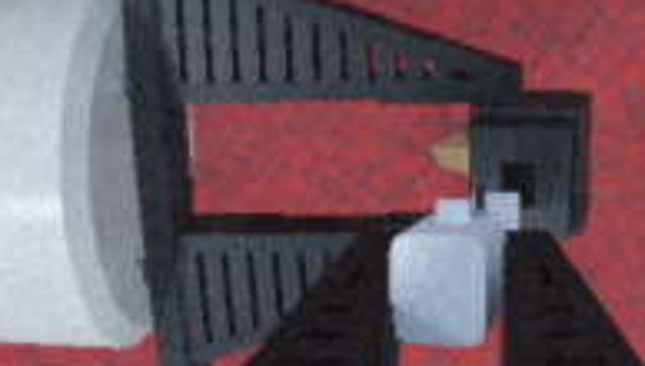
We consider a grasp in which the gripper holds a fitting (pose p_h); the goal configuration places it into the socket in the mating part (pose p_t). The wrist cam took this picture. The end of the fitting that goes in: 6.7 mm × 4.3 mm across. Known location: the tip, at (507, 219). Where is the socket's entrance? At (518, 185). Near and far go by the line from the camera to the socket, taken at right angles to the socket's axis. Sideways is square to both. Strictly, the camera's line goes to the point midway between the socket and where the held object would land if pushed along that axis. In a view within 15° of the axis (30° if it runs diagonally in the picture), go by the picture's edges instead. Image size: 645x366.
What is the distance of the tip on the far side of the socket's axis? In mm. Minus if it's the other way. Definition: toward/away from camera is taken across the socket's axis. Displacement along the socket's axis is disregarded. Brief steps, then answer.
Tip at (507, 219), socket at (518, 185)
Gap along the axis ≈ 10.5 mm
Pushed straight in, it lands at (517, 198)
Its miss has a component of 11.9 px farther from the camera
Scale that way ≈ 5.7 px/mm
Offset = 11.9 / 5.7 = 2.1 mm
=> 2.1
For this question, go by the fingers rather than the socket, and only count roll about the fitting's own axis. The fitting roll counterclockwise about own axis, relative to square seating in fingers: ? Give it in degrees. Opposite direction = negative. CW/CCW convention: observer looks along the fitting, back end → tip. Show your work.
Across its tip, its midline runs from (493, 218) to (521, 219)
Square in the fingers, that would run from (493, 219) to (521, 219)
So it's rolled about 2° clockwise
=> -2
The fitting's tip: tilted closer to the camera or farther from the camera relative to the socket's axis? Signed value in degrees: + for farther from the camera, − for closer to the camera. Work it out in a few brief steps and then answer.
If it were straight, the fitting would be seen about 21° from end-on
It's seen about 13° from end-on
Its back end leans 21 - 13 = 8° closer to the camera, so its tip points farther from the camera
=> 8
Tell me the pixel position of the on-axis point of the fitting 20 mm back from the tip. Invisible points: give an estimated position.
(484, 242)
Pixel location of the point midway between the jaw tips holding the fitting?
(455, 255)
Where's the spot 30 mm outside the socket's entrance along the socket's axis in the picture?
(485, 249)
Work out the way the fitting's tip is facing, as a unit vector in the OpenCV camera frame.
[0.13, -0.08, 0.99]
